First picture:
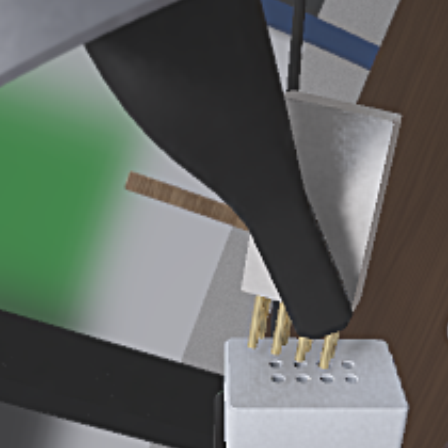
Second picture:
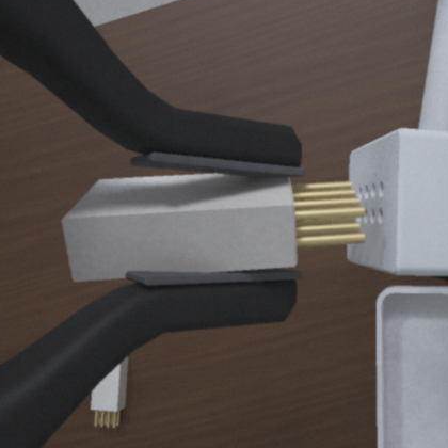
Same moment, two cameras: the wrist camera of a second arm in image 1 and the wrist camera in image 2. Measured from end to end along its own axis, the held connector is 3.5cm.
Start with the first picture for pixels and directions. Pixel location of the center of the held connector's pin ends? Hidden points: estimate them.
(290, 351)

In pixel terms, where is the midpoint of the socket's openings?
(313, 371)

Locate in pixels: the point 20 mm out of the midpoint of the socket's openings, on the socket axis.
(326, 244)

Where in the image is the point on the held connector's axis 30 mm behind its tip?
(331, 144)

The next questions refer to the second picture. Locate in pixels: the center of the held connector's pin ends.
(357, 210)

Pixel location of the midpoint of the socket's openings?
(369, 203)

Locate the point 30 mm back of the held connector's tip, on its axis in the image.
(127, 224)

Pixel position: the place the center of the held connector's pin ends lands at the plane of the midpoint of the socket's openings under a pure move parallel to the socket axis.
(376, 211)

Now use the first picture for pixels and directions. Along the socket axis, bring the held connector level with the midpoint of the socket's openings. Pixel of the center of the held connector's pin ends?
(289, 366)

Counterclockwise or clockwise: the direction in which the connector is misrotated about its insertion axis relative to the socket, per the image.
clockwise

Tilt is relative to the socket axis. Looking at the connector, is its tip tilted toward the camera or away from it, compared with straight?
toward

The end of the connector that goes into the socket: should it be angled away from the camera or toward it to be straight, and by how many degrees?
Away from the camera, 6.4°

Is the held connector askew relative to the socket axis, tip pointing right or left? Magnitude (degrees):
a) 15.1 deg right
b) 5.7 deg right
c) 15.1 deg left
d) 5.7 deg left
d

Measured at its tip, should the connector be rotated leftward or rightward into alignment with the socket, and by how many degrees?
Rightward, 5.7°

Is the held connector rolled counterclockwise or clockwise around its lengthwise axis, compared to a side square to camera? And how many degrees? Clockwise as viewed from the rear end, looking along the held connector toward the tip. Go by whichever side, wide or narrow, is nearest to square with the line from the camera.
clockwise, 10.4 deg

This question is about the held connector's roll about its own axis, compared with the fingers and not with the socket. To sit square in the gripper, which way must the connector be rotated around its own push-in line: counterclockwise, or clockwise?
It must be rotated counterclockwise, by 21.5 degrees.

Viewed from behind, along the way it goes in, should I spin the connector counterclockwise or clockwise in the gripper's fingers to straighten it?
counterclockwise

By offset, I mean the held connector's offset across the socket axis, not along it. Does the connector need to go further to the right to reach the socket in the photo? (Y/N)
Y

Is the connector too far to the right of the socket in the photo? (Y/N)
N

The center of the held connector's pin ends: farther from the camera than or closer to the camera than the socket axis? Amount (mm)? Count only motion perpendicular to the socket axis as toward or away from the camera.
farther, 0.6 mm
